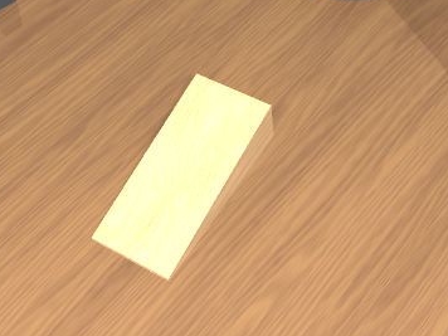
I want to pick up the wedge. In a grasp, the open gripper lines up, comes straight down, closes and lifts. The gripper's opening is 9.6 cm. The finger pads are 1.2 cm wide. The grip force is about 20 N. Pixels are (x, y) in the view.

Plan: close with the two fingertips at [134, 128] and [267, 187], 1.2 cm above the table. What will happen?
It's held firmly, and lifts cleanly.
